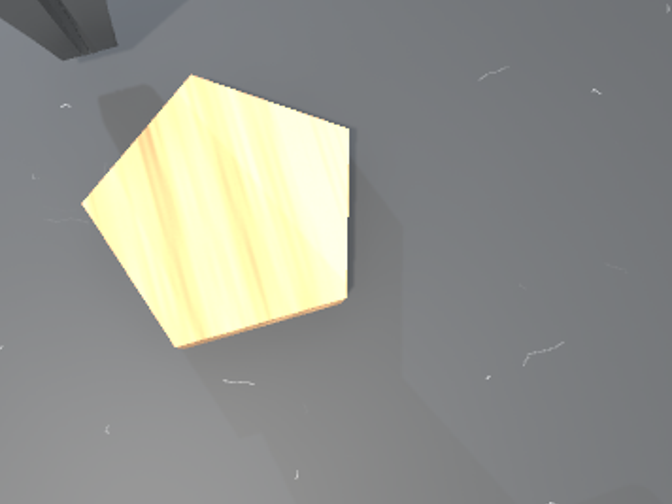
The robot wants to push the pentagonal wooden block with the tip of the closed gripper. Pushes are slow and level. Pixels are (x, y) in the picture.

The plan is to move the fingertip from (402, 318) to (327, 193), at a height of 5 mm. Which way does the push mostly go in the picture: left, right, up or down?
up

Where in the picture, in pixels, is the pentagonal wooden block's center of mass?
(231, 214)

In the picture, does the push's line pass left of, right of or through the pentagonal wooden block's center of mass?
Right of it

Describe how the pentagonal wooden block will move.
It slides, and turns counterclockwise by about 20° (seen from above).
